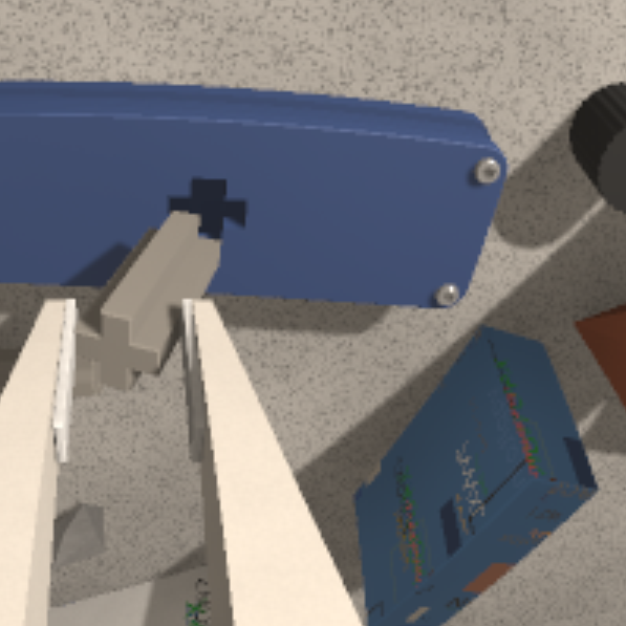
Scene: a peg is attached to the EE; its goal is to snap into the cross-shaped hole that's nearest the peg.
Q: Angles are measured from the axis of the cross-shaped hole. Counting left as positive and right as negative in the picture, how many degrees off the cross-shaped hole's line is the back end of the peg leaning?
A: 15°

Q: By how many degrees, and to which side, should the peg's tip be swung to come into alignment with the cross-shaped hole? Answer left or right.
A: 15 degrees, left

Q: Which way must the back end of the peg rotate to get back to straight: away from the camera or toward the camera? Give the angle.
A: Away from the camera, 8°

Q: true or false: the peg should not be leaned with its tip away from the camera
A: true

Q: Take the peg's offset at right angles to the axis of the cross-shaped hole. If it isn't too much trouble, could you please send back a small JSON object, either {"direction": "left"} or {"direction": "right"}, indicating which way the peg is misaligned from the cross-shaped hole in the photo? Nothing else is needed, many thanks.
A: {"direction": "left"}
